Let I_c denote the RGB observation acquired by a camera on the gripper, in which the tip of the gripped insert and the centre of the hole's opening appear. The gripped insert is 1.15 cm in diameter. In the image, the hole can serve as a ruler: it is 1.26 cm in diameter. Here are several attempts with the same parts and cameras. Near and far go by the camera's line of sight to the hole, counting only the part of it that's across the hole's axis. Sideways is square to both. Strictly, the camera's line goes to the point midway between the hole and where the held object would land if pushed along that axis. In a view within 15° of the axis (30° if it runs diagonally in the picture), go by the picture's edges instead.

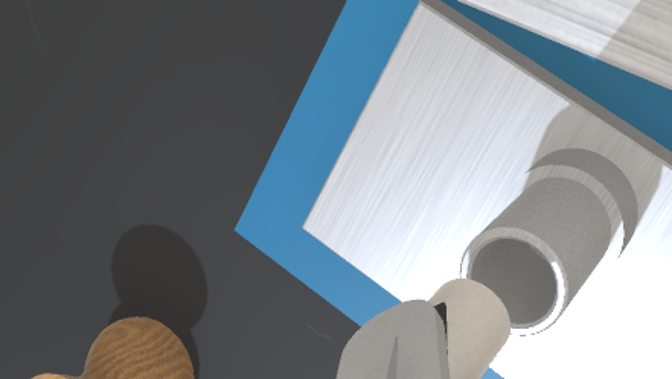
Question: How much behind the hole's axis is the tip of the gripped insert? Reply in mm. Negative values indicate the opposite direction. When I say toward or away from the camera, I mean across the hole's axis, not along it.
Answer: 4.0

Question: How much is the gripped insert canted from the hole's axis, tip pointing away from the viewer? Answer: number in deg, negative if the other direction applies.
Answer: -9
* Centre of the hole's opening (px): (511, 283)
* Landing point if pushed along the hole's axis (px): (489, 296)

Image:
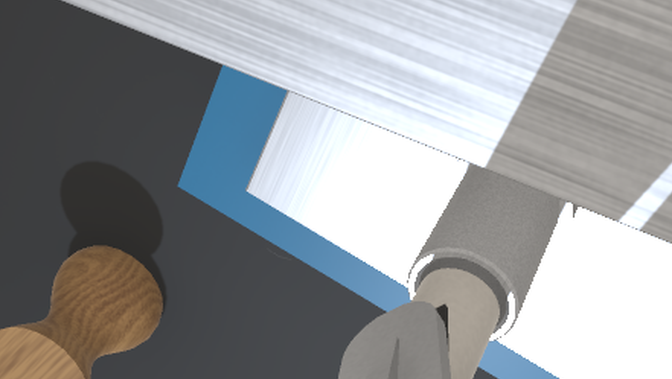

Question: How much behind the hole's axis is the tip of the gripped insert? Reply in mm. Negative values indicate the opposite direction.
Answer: 0.0

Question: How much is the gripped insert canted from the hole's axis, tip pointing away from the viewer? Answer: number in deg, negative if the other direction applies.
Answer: 0
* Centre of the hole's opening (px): (461, 298)
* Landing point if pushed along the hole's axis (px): (461, 298)

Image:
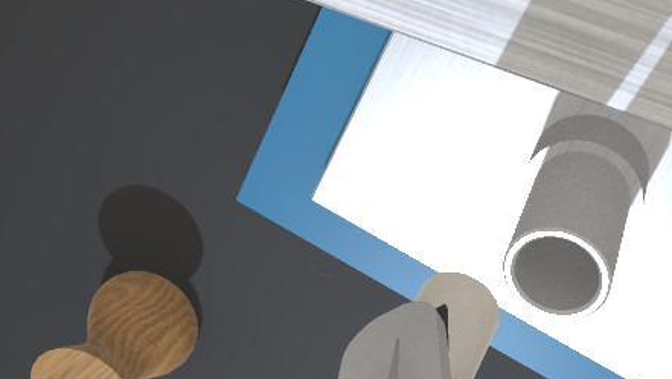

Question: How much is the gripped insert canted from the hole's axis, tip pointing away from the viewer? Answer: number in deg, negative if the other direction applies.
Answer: -2
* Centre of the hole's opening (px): (556, 276)
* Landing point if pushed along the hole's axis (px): (484, 249)

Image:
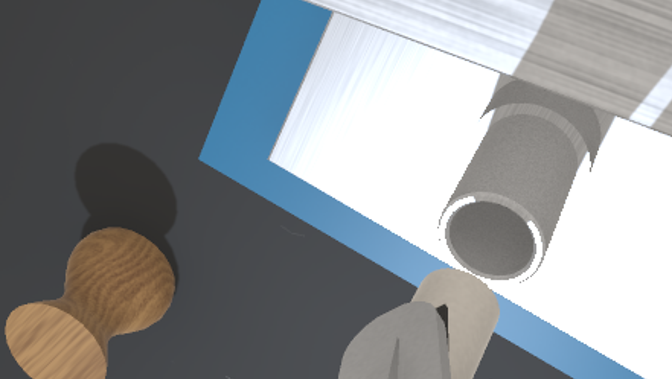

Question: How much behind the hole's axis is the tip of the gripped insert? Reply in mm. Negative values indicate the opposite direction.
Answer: 2.4

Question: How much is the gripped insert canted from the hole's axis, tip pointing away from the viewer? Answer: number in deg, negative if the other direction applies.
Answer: -2
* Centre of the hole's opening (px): (490, 241)
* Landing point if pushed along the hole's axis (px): (482, 252)

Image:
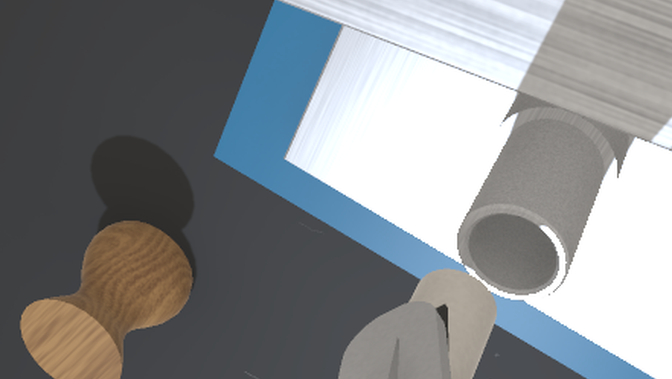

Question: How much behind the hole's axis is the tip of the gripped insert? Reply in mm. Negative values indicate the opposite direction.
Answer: 6.7

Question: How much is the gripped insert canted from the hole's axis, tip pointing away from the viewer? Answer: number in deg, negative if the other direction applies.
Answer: 2
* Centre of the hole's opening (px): (511, 254)
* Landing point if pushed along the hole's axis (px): (470, 275)

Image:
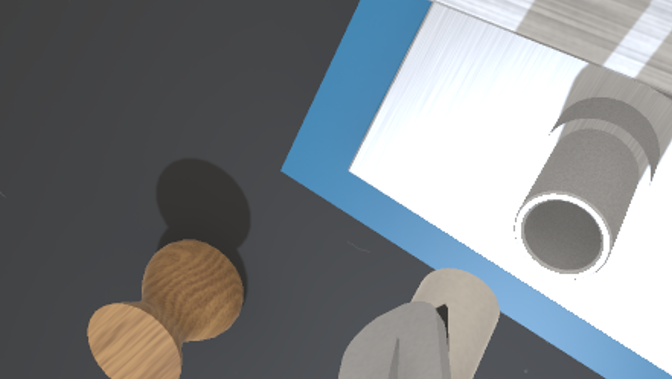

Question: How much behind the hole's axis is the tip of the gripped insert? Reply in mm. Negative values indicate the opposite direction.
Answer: -2.4

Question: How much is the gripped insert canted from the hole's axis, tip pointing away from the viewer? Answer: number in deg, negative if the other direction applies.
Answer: -5
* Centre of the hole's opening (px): (561, 237)
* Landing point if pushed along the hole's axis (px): (519, 199)
